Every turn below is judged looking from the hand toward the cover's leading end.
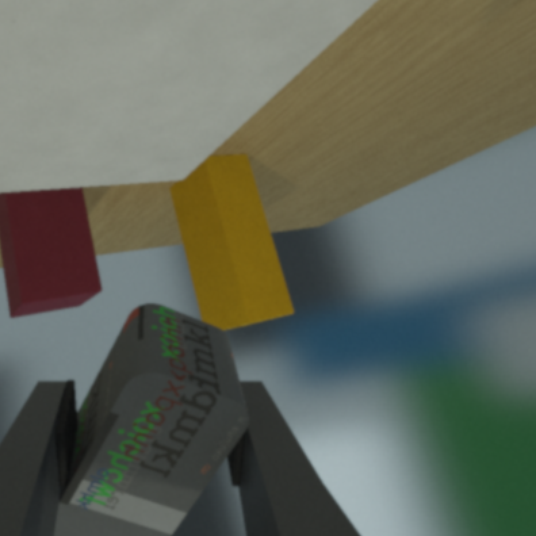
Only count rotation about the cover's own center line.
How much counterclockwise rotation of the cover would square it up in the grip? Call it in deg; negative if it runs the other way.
+25
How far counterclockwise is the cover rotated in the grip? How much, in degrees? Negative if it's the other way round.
-25
